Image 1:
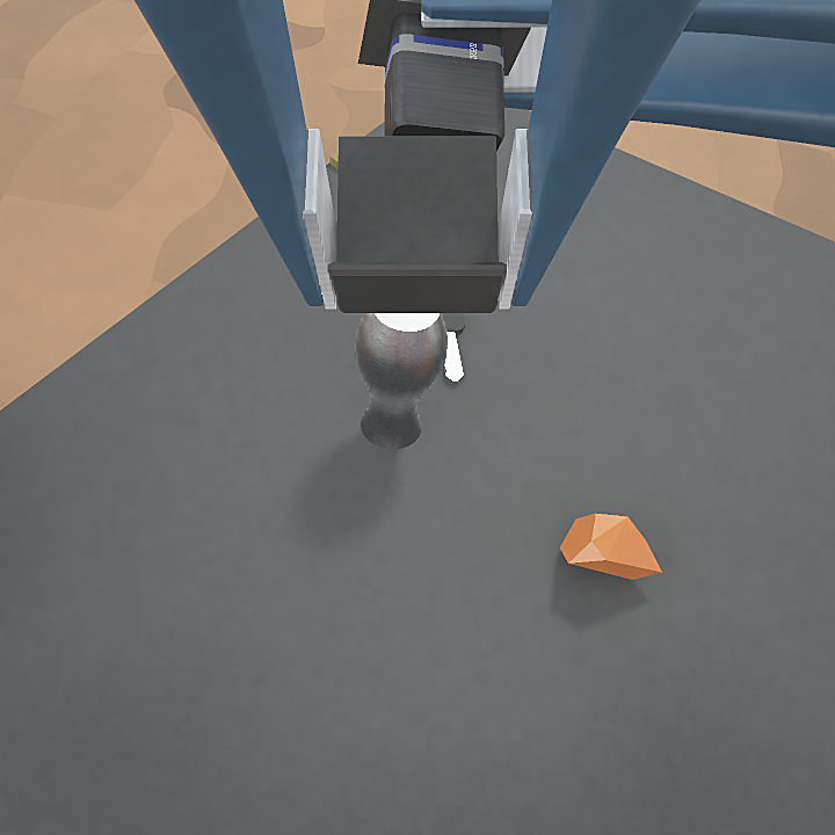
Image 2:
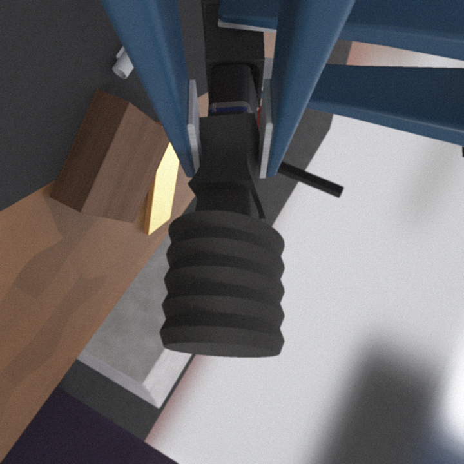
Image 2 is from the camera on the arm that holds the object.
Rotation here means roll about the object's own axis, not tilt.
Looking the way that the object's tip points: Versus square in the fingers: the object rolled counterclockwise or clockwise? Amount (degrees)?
counterclockwise, 11 deg

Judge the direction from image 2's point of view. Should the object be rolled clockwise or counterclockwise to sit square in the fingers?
clockwise

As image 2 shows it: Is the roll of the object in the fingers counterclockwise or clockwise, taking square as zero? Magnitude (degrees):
counterclockwise, 11 deg

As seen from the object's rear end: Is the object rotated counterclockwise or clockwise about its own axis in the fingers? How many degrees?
counterclockwise, 11 deg
